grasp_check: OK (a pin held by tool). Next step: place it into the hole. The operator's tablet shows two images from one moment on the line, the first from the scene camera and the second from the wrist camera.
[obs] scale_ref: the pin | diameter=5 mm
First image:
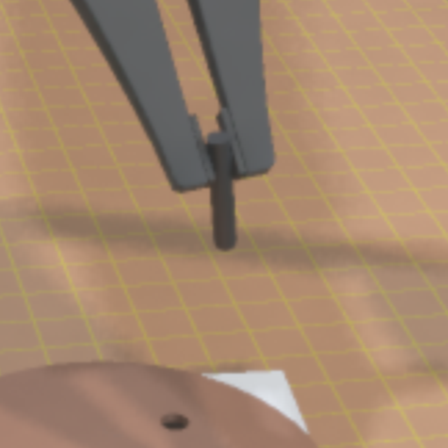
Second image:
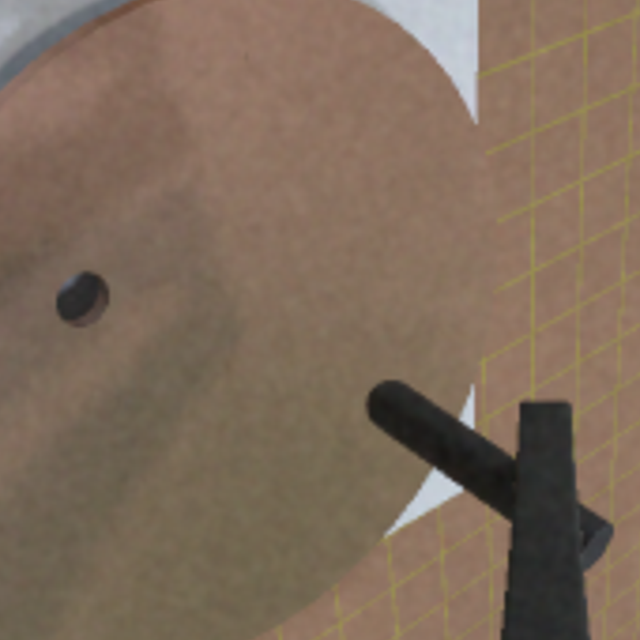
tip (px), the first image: (225, 249)
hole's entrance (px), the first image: (174, 421)
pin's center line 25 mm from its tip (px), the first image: (218, 146)
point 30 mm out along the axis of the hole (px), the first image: (183, 306)
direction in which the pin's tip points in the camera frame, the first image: [0.14, 0.72, 0.68]
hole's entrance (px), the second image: (83, 299)
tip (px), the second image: (373, 393)
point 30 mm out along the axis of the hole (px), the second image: (242, 405)
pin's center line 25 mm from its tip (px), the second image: (576, 534)
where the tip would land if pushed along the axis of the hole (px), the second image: (104, 231)
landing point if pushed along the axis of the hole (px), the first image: (209, 430)
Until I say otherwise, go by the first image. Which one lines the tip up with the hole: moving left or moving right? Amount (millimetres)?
left, 7.9 mm
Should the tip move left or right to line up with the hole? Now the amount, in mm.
left, 7.9 mm
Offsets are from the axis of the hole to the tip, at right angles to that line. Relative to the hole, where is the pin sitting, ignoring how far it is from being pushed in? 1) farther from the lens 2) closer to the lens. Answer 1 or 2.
2
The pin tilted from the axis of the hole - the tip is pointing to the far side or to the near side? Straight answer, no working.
far side
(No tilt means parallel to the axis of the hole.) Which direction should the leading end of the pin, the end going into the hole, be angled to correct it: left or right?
left
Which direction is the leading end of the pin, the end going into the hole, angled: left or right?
right
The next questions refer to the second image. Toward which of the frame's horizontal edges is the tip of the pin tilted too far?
Toward the top edge
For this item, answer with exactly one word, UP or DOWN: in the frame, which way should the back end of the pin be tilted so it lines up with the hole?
UP
